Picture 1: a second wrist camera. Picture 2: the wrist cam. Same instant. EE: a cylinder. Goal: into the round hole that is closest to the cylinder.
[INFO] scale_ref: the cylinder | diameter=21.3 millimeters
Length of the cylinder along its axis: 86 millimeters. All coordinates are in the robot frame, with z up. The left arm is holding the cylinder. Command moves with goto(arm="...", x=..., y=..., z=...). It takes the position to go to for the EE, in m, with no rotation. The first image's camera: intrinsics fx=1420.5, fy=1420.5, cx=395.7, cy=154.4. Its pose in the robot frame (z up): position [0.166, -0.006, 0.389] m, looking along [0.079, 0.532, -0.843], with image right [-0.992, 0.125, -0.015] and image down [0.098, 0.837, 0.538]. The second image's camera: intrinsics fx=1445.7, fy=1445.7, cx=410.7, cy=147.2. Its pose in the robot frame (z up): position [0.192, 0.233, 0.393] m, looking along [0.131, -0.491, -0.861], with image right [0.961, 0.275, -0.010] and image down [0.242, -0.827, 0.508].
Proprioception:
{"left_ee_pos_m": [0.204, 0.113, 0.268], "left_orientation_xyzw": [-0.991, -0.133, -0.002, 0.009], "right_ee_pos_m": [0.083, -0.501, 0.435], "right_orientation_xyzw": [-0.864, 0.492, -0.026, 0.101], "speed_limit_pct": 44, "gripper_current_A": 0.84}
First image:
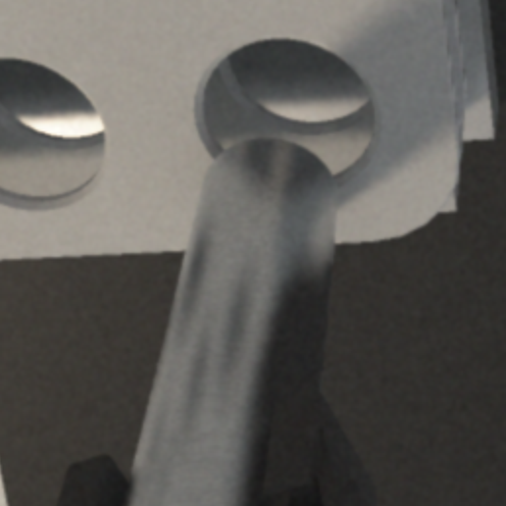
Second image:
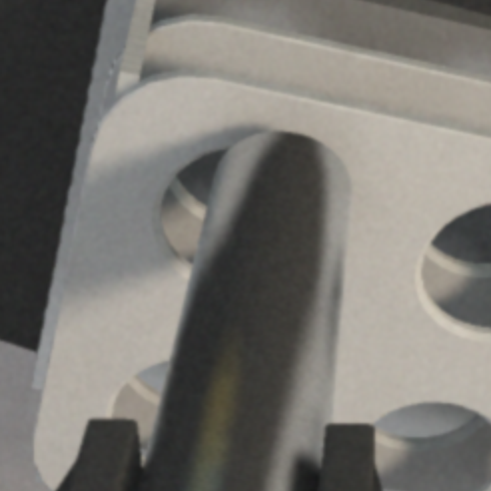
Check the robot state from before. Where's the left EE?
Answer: [0.204, 0.113, 0.268]
